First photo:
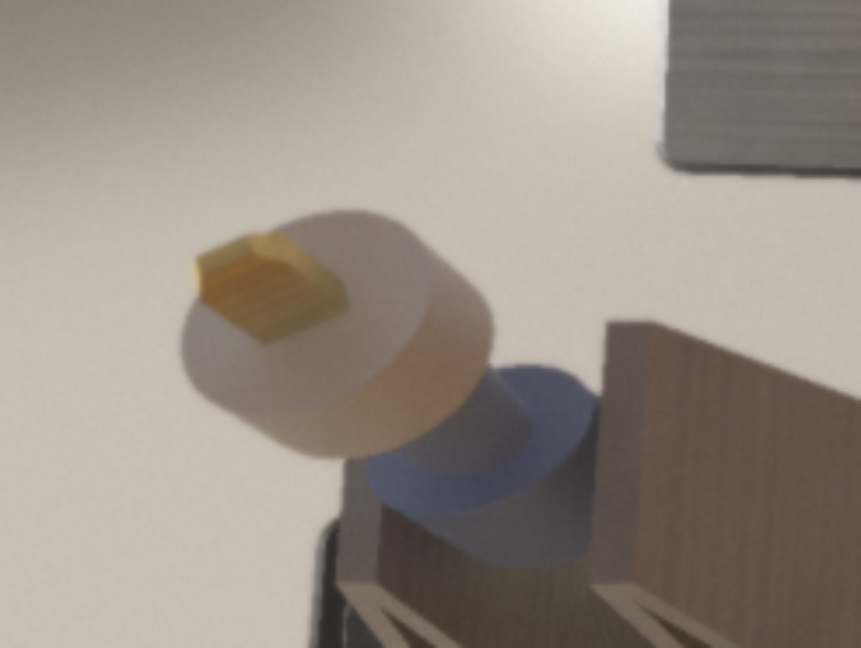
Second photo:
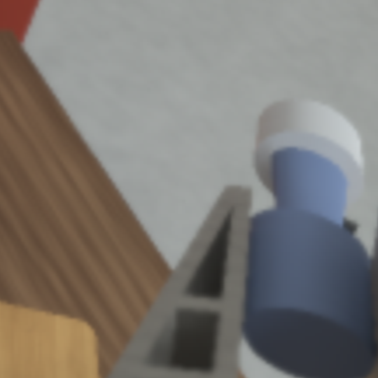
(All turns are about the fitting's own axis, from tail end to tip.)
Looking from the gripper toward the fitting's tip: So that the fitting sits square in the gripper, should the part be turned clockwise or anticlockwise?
Anticlockwise
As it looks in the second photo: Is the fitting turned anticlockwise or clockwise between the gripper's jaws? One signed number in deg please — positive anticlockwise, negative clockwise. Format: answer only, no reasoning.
-20
